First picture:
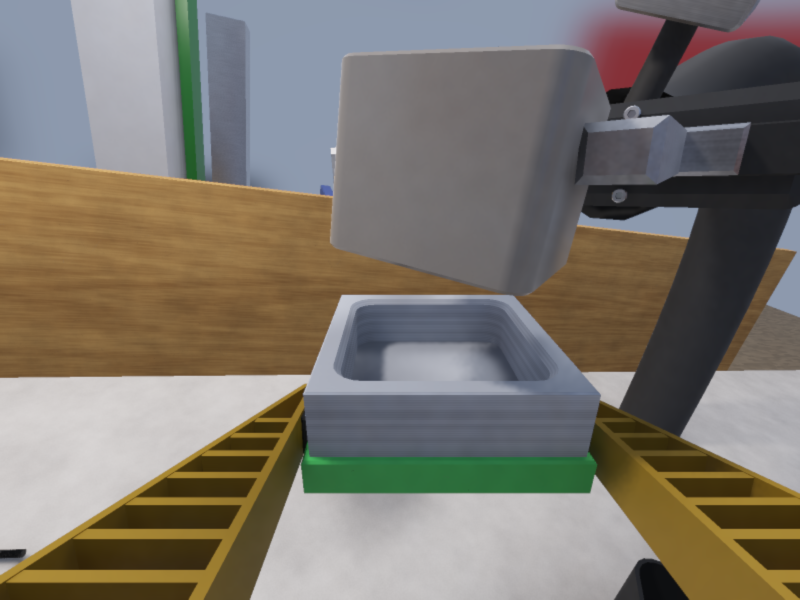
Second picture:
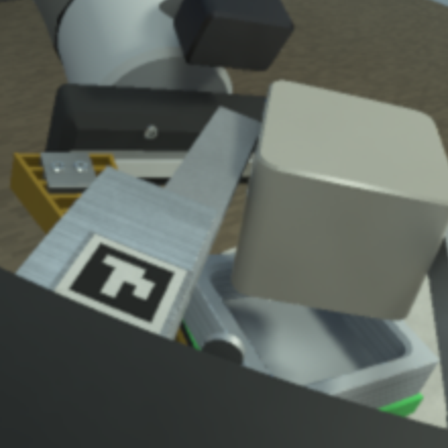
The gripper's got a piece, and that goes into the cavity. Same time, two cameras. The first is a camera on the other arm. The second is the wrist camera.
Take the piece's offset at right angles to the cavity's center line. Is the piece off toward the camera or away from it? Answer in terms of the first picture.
toward

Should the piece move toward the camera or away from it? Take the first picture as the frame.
away

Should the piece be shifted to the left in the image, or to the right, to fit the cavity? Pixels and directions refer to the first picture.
It should be shifted to the left.

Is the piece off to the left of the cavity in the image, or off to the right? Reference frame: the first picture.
It's off to the right.

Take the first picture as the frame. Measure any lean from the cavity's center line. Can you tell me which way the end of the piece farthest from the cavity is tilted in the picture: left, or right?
Right

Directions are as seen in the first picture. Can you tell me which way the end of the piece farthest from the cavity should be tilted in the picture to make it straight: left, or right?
Left

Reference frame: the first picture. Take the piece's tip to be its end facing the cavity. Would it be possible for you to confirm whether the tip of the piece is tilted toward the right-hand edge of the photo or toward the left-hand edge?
It is tilted toward the left-hand edge.

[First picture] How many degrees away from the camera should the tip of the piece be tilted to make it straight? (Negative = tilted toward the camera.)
1.9°

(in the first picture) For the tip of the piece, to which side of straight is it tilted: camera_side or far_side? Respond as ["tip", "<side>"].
["tip", "camera_side"]
